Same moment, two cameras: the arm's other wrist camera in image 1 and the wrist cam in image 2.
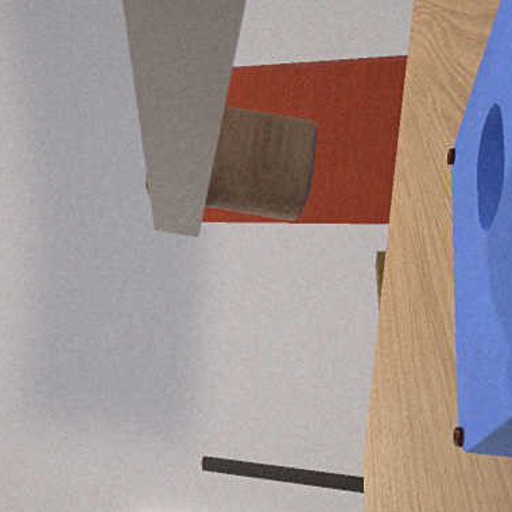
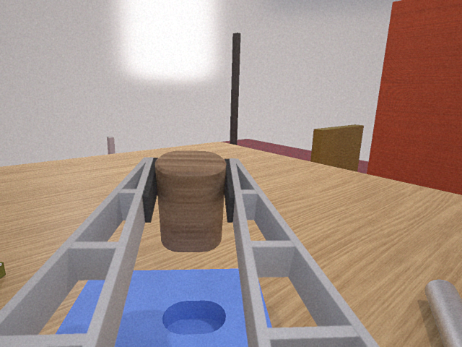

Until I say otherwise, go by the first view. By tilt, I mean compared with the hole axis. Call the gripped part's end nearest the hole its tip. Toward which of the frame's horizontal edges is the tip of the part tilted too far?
Toward the bottom edge
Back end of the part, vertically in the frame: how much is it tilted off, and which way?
10°, up
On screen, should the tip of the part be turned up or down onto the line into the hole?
up
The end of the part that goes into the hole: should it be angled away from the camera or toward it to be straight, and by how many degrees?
Toward the camera, 12°
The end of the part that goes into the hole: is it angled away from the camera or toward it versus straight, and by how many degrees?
Away from the camera, 12°
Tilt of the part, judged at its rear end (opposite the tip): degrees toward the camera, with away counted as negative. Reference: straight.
12°
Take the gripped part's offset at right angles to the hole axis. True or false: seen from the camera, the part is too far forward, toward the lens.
True
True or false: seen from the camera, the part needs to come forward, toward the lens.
False
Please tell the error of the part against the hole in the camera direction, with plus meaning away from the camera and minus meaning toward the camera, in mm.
-1.5 mm
